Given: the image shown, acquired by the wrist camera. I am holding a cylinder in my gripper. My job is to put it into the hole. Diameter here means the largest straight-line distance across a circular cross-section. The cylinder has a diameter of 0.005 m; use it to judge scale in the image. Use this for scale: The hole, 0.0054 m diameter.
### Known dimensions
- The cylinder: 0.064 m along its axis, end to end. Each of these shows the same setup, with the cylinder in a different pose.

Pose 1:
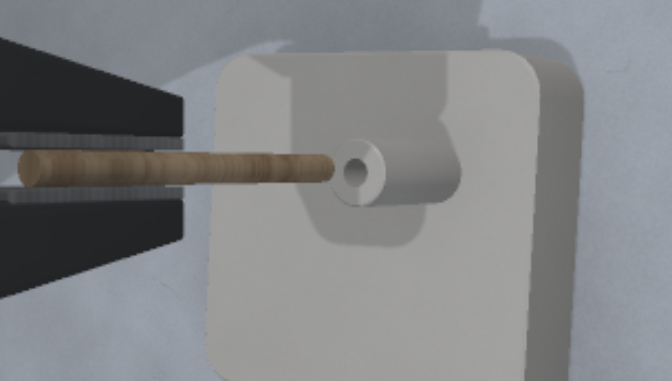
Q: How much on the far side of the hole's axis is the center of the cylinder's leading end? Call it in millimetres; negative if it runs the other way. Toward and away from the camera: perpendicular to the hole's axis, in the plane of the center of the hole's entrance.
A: 2
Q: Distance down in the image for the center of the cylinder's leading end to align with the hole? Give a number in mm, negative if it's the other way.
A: 1
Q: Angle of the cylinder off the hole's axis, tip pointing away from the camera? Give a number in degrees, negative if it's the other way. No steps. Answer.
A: 0.0
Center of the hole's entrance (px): (355, 172)

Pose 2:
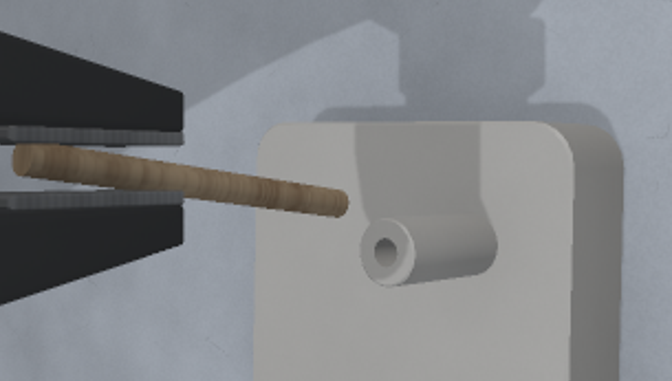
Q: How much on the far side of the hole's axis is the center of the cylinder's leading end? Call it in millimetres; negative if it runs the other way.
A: 1
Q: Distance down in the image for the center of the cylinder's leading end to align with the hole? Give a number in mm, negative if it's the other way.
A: 9
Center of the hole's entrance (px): (385, 252)

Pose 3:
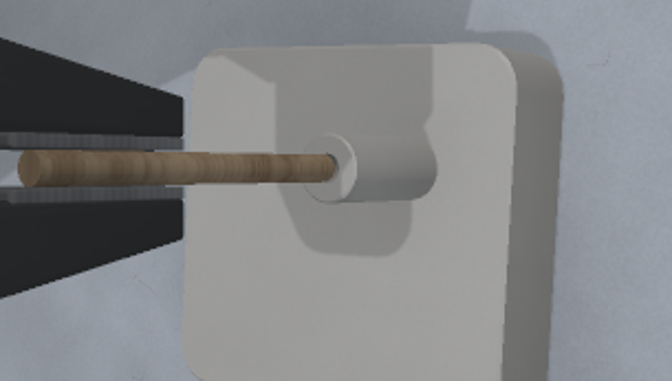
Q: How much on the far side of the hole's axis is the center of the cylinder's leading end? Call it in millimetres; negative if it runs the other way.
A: 0
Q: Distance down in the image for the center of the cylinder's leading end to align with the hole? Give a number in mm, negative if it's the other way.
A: 0
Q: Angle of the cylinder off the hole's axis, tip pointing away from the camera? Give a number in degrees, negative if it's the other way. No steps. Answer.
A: 0.0
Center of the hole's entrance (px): (326, 168)

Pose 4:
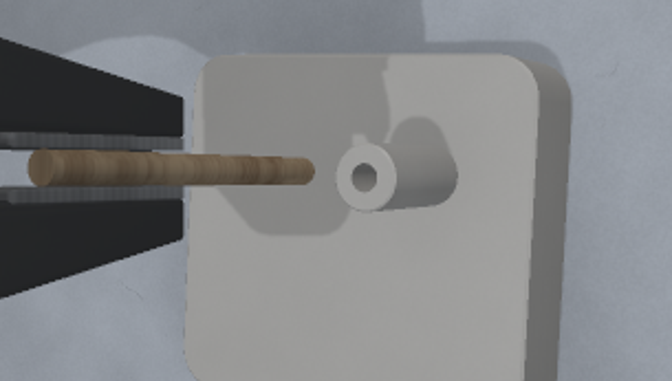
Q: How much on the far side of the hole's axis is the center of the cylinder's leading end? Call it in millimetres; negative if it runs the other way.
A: 9
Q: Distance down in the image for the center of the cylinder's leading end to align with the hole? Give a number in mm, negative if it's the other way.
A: 2
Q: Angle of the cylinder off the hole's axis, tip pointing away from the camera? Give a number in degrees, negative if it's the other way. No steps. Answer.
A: 0.0
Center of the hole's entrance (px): (364, 177)

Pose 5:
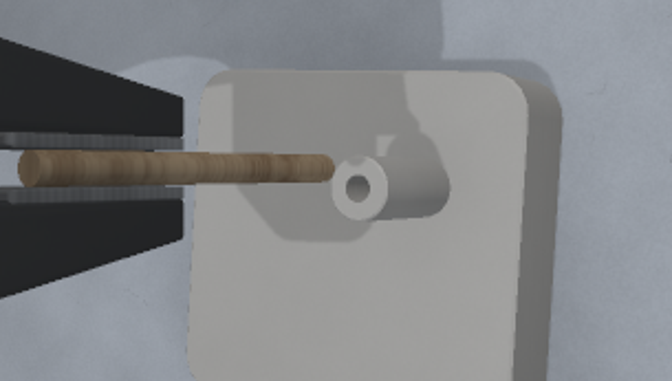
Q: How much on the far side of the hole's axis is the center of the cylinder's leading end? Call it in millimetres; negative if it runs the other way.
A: -1
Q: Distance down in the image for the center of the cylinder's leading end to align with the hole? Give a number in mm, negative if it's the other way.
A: 4
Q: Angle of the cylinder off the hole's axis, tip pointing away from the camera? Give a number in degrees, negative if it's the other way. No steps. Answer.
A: -5.2
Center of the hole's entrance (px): (357, 188)

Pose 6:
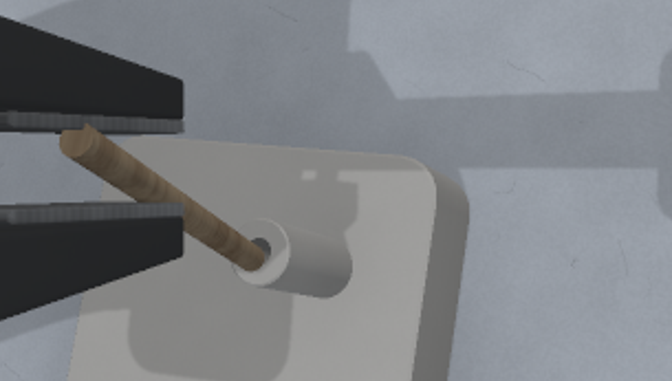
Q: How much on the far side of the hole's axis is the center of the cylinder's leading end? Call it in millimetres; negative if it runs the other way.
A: 1
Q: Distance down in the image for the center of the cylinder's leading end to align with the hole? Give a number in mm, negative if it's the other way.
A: -1
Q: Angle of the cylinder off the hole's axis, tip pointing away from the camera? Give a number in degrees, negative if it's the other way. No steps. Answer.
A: 7.1
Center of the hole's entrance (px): (258, 251)

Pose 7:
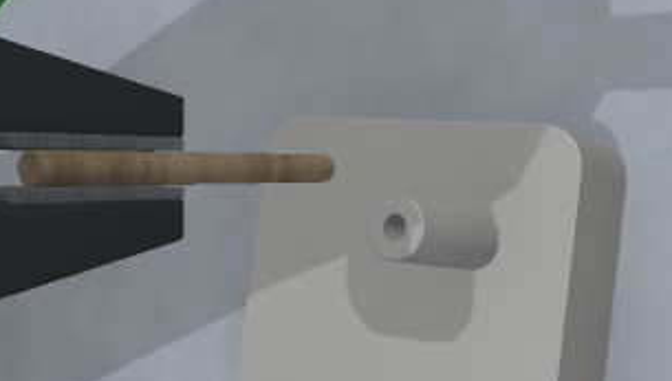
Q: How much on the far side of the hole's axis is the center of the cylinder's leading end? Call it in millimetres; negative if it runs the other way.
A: 5
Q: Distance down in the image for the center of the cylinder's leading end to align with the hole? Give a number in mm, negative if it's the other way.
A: 9
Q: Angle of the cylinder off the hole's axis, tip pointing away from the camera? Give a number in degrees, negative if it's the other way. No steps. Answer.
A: 3.7
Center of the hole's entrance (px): (394, 227)

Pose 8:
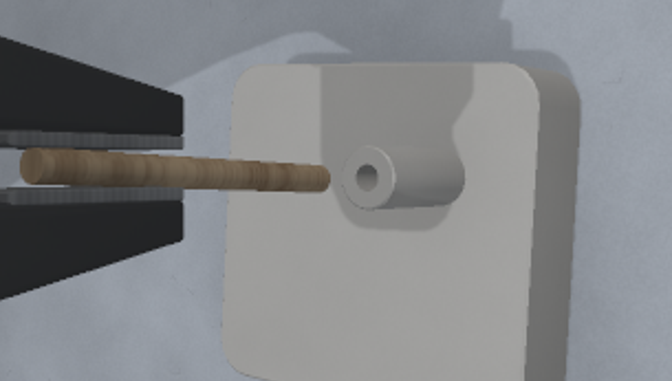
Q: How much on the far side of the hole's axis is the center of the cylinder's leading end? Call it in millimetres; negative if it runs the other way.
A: -4
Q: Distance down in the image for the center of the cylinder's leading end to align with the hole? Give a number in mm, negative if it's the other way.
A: 0
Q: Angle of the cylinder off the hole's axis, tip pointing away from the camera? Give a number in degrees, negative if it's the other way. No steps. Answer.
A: 1.3
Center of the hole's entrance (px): (366, 177)
